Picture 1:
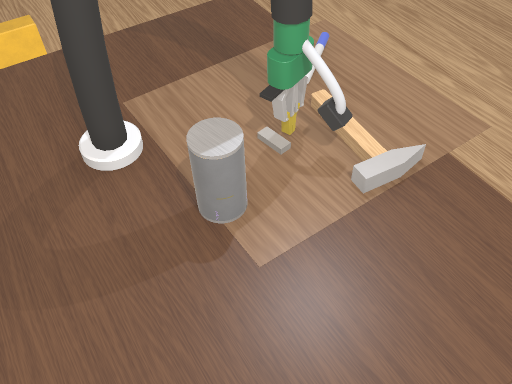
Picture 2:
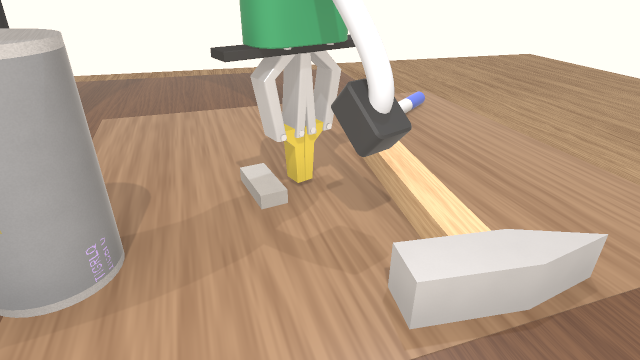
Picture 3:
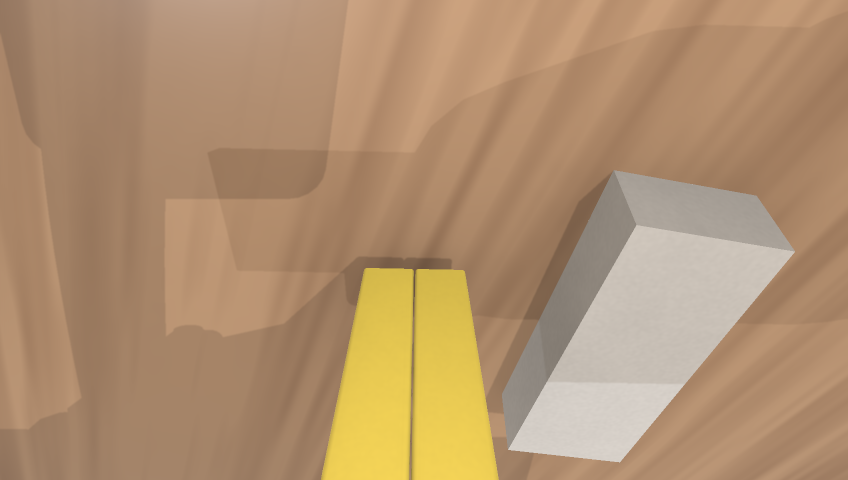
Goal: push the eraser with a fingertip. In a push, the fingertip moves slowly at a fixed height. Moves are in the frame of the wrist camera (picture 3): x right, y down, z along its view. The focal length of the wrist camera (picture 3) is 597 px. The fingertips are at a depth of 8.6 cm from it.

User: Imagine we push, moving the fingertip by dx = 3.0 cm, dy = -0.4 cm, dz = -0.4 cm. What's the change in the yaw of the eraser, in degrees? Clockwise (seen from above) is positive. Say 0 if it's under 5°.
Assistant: 26
